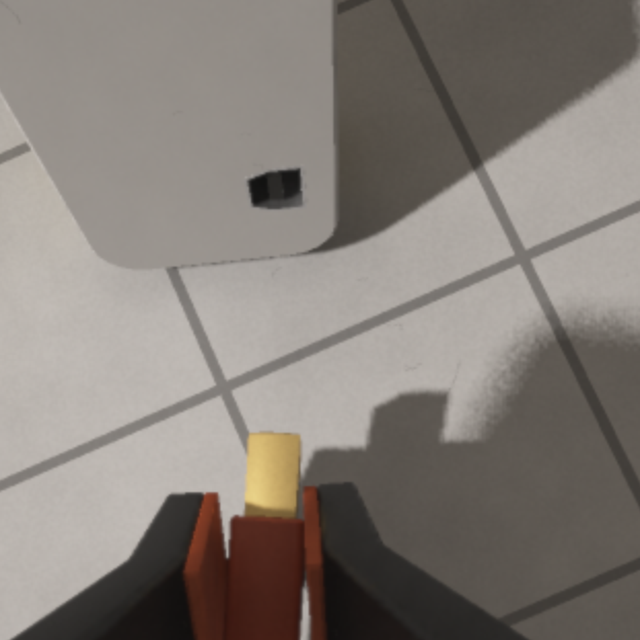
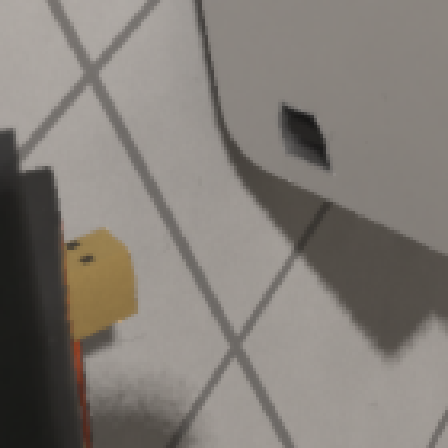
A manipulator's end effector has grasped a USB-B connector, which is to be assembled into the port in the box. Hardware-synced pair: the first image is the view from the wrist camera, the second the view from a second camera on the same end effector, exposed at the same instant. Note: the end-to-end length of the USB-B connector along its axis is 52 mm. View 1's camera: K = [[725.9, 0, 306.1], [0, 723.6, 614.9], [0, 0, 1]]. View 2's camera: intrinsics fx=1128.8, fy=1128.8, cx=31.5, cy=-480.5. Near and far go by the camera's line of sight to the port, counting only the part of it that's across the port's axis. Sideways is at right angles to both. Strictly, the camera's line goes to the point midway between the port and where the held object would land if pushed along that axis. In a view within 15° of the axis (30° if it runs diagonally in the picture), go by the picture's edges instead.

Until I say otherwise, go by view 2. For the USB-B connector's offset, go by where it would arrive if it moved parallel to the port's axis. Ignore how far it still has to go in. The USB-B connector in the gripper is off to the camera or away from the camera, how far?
To the camera, 2.9 mm.
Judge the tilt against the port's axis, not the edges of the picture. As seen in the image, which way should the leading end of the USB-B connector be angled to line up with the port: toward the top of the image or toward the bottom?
top
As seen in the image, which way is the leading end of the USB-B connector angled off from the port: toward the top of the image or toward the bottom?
bottom
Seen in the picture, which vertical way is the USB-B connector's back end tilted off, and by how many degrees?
Up, 11.5°
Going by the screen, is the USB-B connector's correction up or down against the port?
The correction is down on the screen.
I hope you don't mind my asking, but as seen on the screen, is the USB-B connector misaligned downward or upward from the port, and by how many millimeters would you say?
Upward, 1.2 mm
